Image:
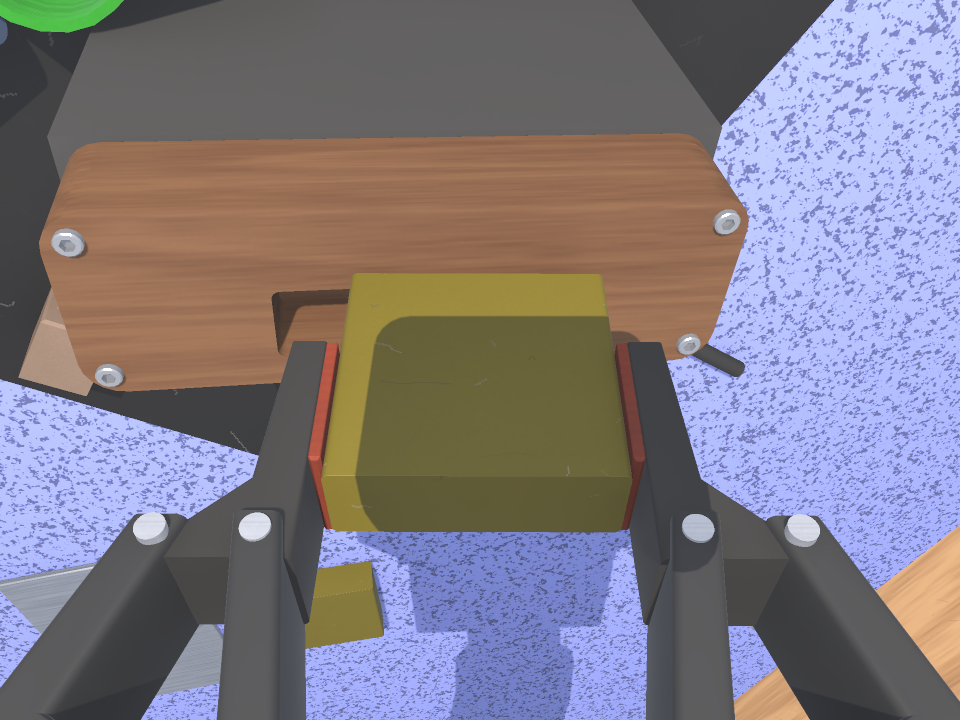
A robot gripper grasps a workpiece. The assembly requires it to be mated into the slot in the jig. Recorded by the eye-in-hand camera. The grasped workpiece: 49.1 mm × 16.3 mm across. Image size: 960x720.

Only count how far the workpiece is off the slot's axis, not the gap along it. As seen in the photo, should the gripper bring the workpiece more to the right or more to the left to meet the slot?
It should bring it more to the left.
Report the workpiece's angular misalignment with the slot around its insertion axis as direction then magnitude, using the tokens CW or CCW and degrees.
CCW 4
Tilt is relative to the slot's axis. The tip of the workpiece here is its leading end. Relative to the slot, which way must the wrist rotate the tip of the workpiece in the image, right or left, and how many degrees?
Left, 9 degrees
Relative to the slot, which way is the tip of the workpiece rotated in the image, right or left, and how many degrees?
Right, 9 degrees
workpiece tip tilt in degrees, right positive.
9
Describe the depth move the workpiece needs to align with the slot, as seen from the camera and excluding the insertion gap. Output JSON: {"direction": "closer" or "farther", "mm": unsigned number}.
{"direction": "farther", "mm": 4}
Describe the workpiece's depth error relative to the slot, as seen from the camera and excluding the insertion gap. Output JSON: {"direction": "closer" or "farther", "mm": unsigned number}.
{"direction": "closer", "mm": 4}
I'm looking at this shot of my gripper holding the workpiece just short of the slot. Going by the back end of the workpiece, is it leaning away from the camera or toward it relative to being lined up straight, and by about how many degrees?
Away from the camera, 3°
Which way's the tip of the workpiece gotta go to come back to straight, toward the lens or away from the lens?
Away
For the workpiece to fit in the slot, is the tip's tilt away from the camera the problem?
No
